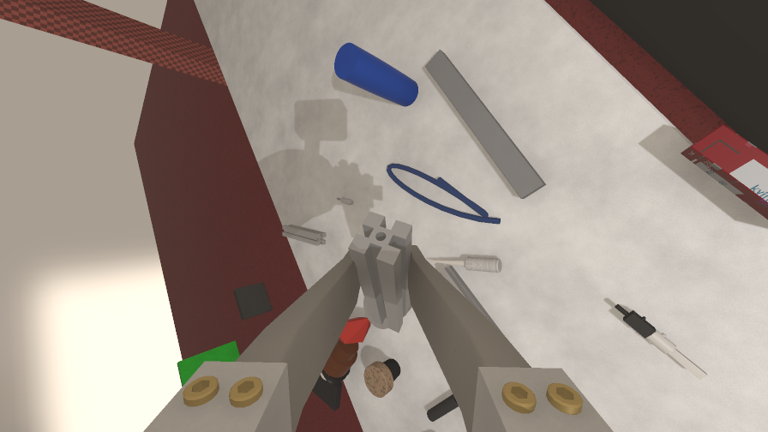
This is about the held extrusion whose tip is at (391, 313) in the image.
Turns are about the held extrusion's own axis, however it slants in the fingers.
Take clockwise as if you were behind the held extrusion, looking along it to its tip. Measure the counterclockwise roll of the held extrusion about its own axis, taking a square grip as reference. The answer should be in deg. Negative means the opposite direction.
-23.4
